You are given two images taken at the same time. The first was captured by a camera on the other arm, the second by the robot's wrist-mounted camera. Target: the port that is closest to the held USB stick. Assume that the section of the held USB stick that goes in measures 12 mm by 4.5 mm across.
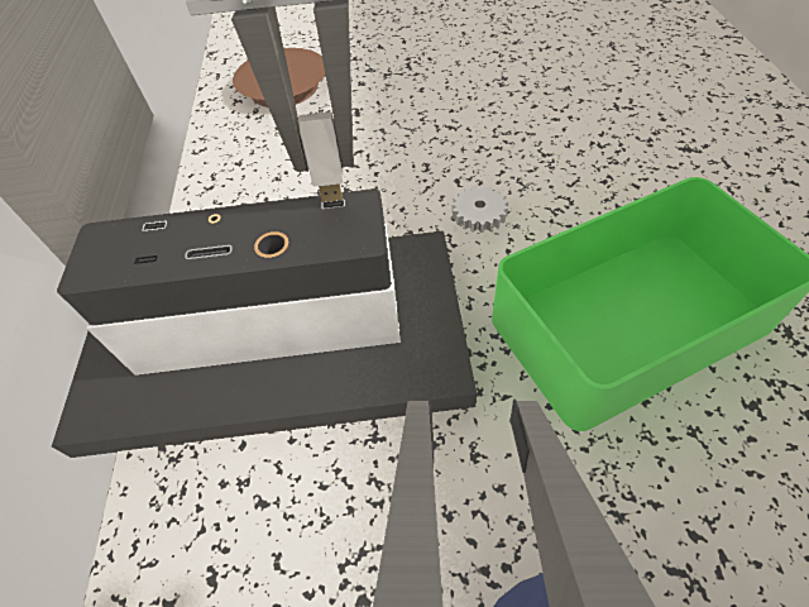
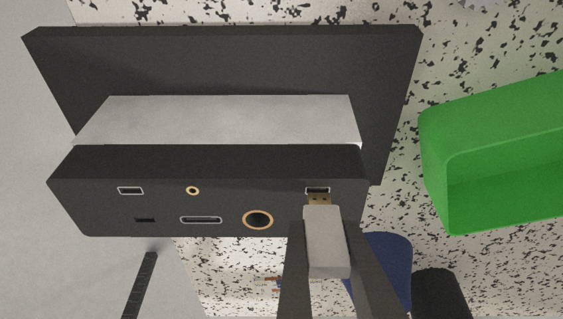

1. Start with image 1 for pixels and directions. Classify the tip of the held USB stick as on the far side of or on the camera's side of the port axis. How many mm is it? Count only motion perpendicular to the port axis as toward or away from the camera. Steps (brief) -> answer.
Image 1: leading end at (332, 199), port at (333, 204)
Image 2: leading end at (318, 195), port at (317, 190)
Let g be the gap along the axis, d the offset away from image 1's camera, and s the offset to the right in image 1
s ≈ 0.1 mm
In image 1 it looks 2.9 mm out along the axis: 0.75 g + 0.66 d = 2.9
In image 2 it looks 2.6 mm out along the axis: 0.74 g - 0.68 d - 0.01 s = 2.6
Solving: g = 3.7 mm, d = 0.2 mm
Answer: 0.2 mm to the far side
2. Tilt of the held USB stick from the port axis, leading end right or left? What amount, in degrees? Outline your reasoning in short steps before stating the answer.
Leading end at (332, 199)
50 mm back along its center line: (315, 117)
If it were straight, that would be at (314, 124)
The difference has a component of 2.6 px right
At about 1.97 px/mm, that's 2.6 / 1.97 = 1.3 mm
Its back end leans asin(1.3 / 50) = 1° that way, so its leading end points left
Answer: 1° left
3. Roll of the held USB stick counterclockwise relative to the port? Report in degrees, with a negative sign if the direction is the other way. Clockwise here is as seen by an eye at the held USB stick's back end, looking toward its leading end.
-1
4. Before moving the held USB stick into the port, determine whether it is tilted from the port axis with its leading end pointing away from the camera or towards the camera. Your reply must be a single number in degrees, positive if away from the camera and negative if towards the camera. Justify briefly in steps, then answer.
If it were straight, the held USB stick would be seen about 49° from end-on
It's seen about 57° from end-on
Its back end leans 57 - 49 = 8° away from the camera, so its leading end points towards the camera
Answer: -8
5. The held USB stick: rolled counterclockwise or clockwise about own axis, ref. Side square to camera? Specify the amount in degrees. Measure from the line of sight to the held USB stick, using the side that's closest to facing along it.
8° clockwise
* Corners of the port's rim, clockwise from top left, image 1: (322, 202), (343, 200), (344, 205), (322, 208)
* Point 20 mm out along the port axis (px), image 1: (326, 177)
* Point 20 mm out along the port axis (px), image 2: (320, 219)
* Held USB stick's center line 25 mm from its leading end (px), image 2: (323, 228)
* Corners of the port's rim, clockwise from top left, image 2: (306, 187), (329, 187), (328, 193), (306, 193)
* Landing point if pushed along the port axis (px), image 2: (317, 190)
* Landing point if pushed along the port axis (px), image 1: (333, 203)
